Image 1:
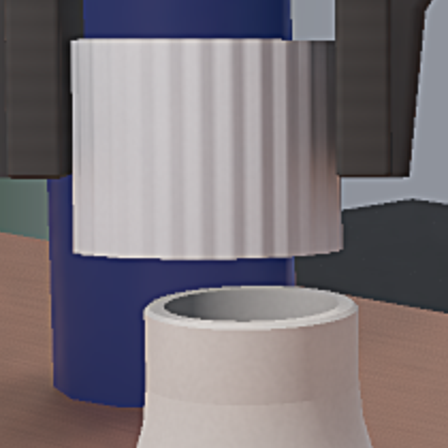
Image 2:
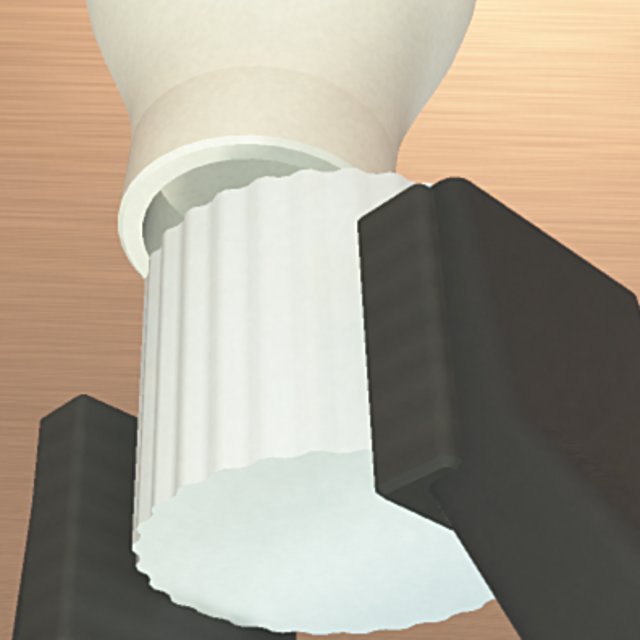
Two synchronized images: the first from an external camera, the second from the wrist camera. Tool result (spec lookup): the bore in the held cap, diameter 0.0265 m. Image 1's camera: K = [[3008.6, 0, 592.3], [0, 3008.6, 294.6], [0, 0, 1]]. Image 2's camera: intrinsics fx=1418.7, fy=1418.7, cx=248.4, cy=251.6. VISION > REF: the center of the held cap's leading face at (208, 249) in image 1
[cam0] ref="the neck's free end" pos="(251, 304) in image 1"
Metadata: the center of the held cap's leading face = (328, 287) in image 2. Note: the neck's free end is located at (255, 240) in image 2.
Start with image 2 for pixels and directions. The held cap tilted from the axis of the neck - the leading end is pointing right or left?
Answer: left
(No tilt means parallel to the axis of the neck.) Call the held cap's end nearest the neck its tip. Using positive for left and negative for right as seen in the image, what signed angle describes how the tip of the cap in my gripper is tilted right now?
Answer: 4°
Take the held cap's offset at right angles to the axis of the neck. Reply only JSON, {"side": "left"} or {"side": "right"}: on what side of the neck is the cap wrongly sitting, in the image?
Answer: {"side": "right"}
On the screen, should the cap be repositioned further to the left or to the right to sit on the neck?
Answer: It should be repositioned further to the left.
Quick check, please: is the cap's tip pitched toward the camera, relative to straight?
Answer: Yes
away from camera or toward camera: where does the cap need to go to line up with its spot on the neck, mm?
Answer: away from camera, 1 mm
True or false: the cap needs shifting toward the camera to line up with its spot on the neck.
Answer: False
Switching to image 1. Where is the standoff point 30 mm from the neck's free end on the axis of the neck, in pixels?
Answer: (246, 56)
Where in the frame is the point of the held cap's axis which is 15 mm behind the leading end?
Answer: (207, 126)
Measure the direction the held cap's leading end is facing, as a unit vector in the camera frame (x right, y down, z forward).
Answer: [0.00, 1.00, 0.08]
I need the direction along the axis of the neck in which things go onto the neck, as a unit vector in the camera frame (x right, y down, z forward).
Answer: [0.00, 0.98, 0.19]
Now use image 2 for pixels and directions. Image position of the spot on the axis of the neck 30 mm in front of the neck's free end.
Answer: (230, 524)
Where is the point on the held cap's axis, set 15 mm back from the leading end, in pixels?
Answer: (335, 435)
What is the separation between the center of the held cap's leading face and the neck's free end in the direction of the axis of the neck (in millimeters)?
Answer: 6
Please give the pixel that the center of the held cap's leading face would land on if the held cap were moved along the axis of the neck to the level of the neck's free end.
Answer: (330, 237)
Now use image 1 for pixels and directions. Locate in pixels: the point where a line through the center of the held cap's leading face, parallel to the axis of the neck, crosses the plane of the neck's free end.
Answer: (209, 298)
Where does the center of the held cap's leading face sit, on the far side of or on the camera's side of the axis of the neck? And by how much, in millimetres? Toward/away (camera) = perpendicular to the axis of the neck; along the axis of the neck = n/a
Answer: 5 mm to the far side
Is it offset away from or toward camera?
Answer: Away
